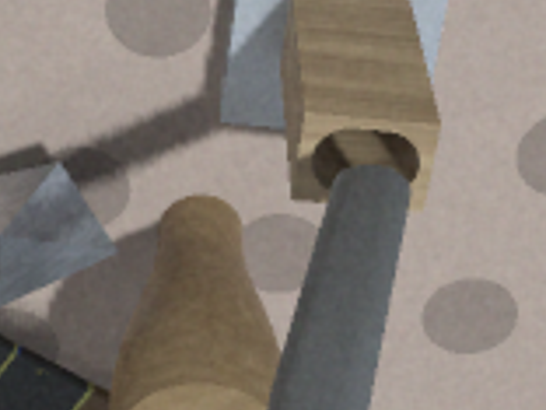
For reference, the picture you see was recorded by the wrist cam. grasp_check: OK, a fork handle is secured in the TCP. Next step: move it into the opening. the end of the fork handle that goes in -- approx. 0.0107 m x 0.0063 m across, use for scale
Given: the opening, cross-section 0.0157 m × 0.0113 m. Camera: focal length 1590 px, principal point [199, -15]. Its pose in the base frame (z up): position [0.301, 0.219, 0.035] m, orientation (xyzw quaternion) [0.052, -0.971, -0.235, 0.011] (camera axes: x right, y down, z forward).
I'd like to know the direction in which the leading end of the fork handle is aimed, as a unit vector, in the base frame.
[-0.22, 0.11, -0.97]
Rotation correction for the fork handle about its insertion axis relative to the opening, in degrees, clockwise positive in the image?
+6
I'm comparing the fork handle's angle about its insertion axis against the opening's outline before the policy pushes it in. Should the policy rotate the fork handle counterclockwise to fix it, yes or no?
No.
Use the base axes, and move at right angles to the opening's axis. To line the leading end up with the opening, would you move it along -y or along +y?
+y
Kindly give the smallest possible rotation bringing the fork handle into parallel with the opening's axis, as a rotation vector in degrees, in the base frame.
[-6, -13, 0]
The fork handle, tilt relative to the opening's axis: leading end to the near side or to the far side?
far side
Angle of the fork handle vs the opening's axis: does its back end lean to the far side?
no
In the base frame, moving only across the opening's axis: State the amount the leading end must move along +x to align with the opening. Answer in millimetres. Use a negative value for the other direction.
0.1
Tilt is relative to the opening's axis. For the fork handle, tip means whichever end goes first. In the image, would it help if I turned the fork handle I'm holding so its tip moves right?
No
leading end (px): [375, 177]
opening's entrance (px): [365, 163]
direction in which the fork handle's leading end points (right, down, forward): [0.21, -0.33, 0.92]
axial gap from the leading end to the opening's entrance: 8.4 mm
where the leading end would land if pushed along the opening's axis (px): [369, 144]
